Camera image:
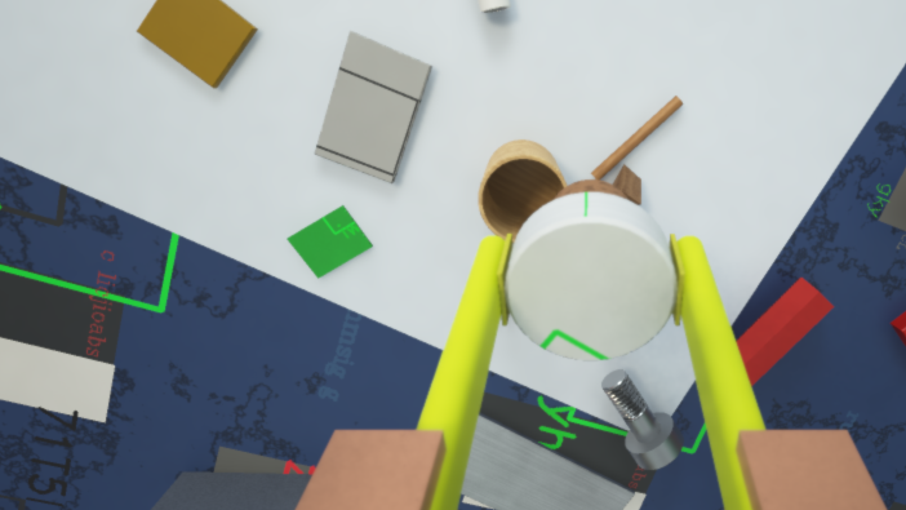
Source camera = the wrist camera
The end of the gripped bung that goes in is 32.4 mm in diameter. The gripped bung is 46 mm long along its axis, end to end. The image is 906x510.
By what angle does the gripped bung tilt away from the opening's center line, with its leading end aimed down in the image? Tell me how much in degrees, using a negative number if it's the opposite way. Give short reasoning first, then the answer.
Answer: Leading end at (591, 218)
30 mm back along its center line: (591, 265)
If it were straight, that would be at (603, 243)
The difference has a component of 23.1 px down in the image
At about 3.39 px/mm, that's 23.1 / 3.39 = 6.8 mm
Its back end leans asin(6.8 / 30) = 13° that way, so its leading end points up in the image
Answer: -13
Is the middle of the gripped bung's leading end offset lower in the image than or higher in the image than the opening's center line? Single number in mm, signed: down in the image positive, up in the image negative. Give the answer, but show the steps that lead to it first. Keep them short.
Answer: Leading end at (591, 218), opening at (524, 201)
Gap along the axis ≈ 42.6 mm
Pushed straight in, it lands at (578, 194)
Its miss has a component of 5.1 px up in the image
Scale that way ≈ 2.49 px/mm
Offset = 5.1 / 2.49 = 2.0 mm
Answer: -2.0
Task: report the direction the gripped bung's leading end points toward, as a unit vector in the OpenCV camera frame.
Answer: [0.00, -0.52, 0.85]
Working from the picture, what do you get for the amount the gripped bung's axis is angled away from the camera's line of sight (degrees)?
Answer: 26°
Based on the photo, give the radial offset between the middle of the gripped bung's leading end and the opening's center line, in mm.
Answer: 21.5 mm
